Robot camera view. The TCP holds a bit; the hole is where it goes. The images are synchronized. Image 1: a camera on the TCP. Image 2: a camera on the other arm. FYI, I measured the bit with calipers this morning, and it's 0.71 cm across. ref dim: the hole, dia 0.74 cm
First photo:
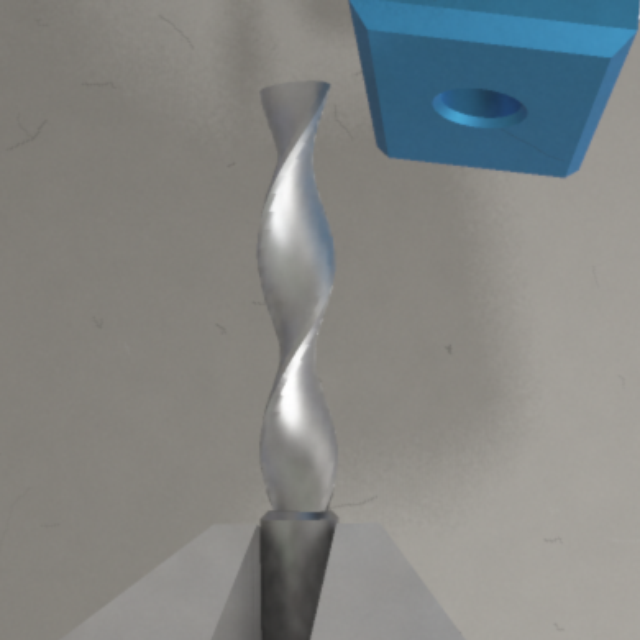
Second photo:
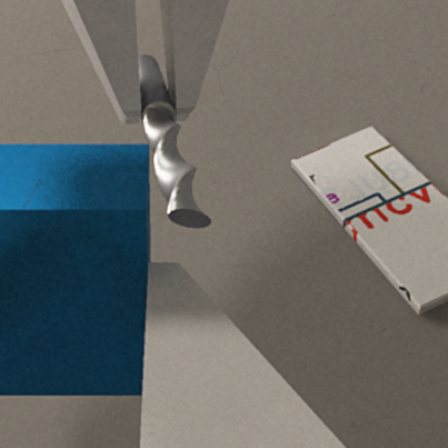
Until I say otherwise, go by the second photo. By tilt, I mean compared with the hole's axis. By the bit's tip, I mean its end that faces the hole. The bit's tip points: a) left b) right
b

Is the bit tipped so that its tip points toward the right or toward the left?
Its tip points toward the right.

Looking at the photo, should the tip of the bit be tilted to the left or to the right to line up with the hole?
To the left.

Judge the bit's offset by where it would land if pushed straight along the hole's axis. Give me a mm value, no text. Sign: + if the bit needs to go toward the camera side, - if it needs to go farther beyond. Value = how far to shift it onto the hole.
-2.3

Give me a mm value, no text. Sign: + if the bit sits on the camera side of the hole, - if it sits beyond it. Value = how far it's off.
2.3

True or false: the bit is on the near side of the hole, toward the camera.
True

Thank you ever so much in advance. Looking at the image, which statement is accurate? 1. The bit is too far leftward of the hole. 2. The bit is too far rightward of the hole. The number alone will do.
2

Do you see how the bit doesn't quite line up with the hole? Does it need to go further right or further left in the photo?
It needs to go further left.

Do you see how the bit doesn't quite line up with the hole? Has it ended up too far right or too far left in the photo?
It's ended up too far right.

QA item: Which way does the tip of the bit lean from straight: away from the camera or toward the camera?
The tip leans 2° toward the camera.

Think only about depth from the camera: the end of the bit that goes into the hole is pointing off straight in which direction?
Toward the camera
